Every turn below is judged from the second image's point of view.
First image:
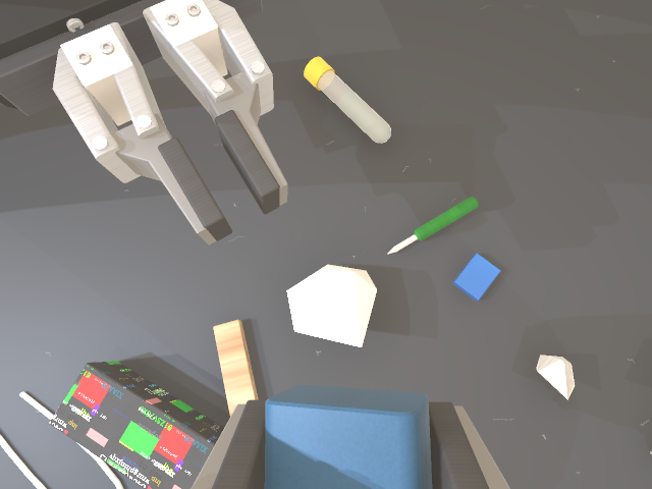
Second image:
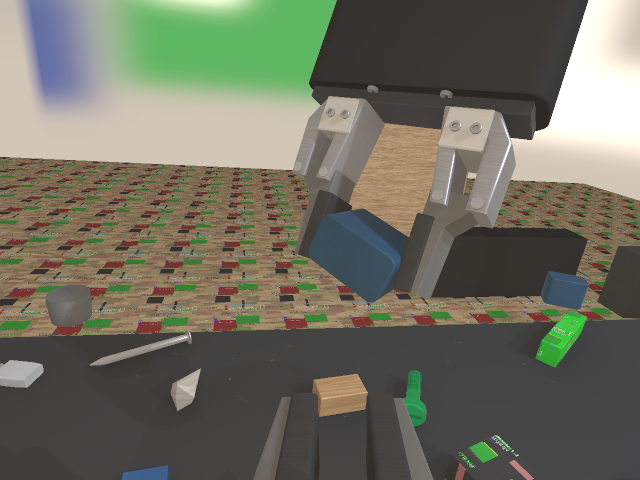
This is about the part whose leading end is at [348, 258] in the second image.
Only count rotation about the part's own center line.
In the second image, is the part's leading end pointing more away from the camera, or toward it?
Toward
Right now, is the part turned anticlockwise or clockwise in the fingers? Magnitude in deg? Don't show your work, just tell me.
Clockwise, 18°
